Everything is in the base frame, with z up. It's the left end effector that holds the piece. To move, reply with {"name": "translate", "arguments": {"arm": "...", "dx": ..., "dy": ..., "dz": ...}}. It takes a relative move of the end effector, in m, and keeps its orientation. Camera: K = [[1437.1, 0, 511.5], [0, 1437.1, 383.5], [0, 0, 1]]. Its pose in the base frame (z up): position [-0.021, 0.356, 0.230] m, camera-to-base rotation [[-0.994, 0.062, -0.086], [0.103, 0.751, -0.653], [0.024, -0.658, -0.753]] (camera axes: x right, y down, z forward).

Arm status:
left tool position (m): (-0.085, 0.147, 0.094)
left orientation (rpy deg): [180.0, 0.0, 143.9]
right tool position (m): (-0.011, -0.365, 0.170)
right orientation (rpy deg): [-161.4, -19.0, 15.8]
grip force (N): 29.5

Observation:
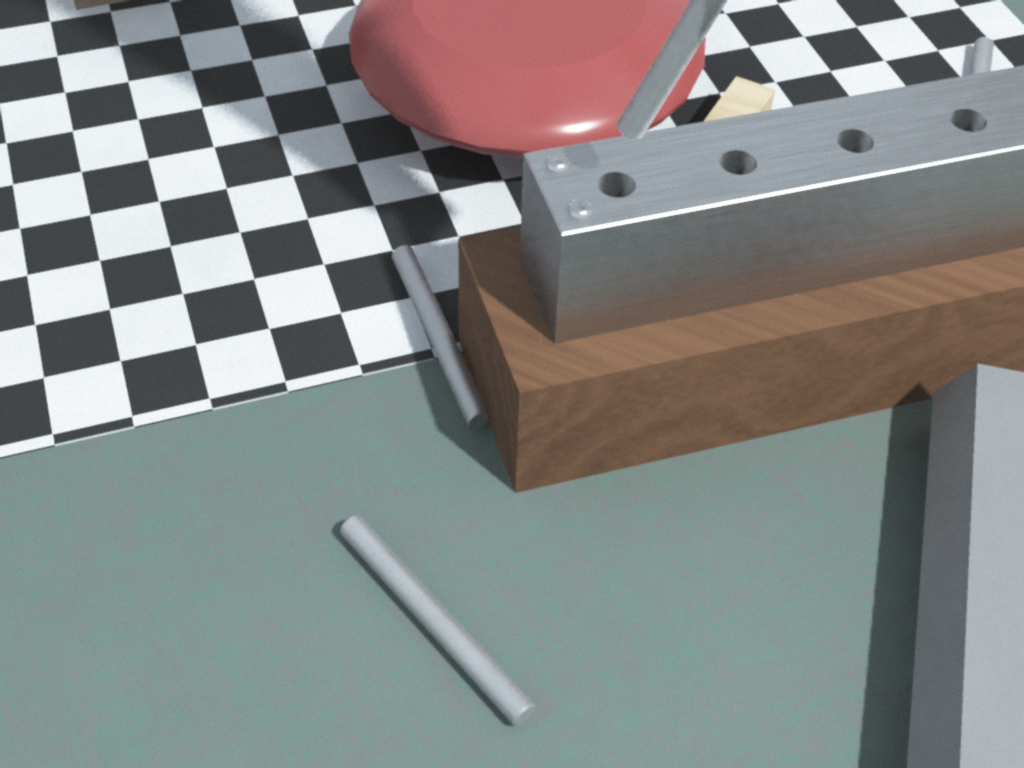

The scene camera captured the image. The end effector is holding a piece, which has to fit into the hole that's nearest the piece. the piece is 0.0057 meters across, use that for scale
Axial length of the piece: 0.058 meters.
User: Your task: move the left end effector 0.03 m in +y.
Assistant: {"name": "translate", "arguments": {"arm": "left", "dx": 0.000, "dy": 0.030, "dz": 0.000}}
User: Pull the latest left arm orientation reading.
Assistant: [180.0, 0.0, 143.9]
